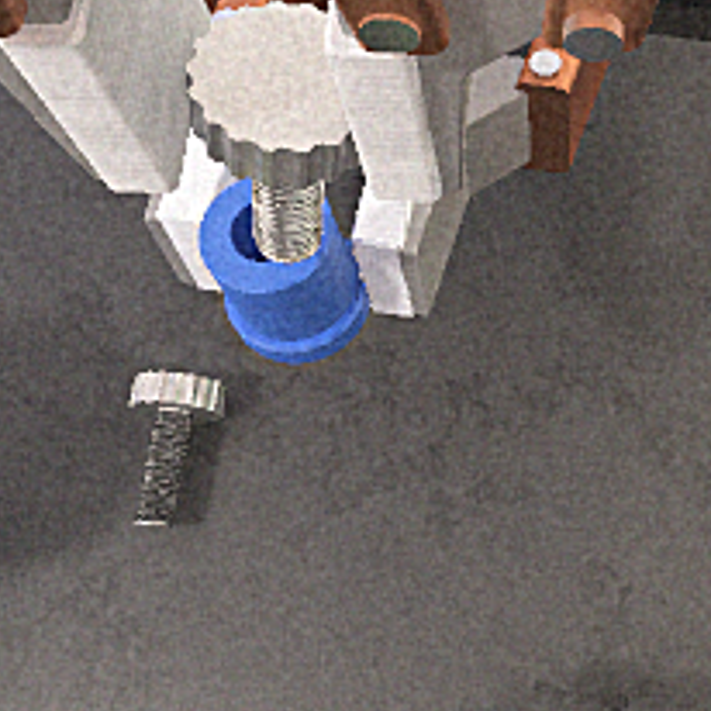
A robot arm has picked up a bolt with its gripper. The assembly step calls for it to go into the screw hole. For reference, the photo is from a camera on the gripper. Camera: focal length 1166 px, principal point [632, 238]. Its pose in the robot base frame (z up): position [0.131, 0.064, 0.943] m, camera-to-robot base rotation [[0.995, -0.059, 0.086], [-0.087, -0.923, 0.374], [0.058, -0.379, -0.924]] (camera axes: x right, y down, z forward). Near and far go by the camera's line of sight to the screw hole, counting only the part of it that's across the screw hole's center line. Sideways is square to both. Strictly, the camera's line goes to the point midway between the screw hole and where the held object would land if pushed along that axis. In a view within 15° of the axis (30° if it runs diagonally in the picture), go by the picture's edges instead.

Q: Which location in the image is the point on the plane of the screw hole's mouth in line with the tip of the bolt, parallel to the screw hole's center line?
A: [299, 258]
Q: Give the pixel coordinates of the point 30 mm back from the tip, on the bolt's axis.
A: [288, 80]
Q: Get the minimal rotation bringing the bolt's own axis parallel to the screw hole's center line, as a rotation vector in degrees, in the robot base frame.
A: [6, -11, 0]
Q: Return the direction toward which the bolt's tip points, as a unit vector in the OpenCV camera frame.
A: [-0.24, 0.52, 0.82]
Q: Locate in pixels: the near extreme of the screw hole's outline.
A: [279, 257]
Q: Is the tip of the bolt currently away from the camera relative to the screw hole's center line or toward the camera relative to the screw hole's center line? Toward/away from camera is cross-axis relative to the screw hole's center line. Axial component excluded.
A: Toward
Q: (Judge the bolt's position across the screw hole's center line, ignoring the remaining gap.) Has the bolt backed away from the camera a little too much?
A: No
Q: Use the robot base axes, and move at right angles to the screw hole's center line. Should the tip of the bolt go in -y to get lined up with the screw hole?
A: No
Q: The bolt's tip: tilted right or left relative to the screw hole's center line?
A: Left
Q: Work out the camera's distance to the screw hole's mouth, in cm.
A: 15.6 cm
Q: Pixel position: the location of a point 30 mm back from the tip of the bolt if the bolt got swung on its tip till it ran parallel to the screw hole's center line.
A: [223, 108]
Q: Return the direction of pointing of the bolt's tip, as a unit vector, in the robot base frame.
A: [-0.20, -0.15, -0.97]
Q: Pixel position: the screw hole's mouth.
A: [265, 230]
